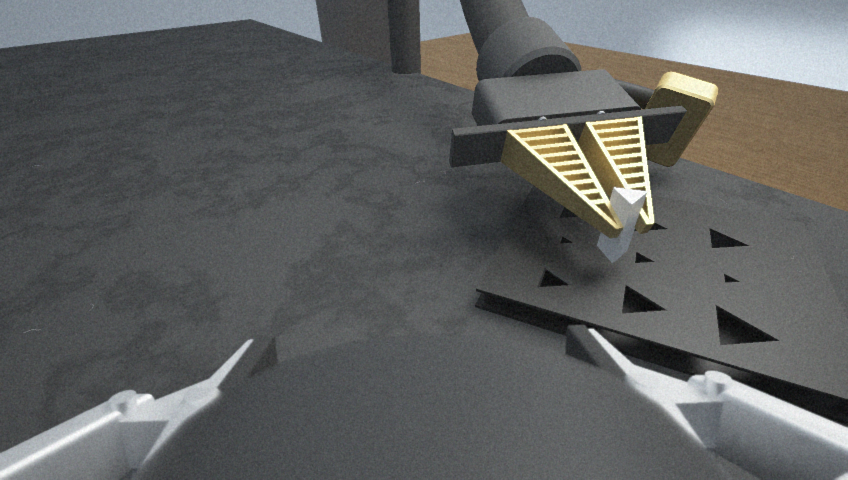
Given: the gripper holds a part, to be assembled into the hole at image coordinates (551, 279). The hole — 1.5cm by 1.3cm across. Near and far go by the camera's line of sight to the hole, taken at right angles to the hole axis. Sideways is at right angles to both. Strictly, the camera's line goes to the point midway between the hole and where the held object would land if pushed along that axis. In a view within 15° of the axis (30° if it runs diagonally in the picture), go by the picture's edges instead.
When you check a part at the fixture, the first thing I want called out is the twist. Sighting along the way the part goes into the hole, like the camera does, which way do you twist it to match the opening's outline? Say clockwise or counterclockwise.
clockwise
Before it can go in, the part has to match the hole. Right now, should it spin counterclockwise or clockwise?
clockwise
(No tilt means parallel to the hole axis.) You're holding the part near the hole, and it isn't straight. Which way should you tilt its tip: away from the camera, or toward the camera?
toward
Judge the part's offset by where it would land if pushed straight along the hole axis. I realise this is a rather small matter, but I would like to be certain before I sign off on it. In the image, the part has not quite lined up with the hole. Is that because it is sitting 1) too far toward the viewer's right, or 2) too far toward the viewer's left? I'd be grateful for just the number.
1
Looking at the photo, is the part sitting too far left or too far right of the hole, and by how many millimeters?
Too far right, 24 mm
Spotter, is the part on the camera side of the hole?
No
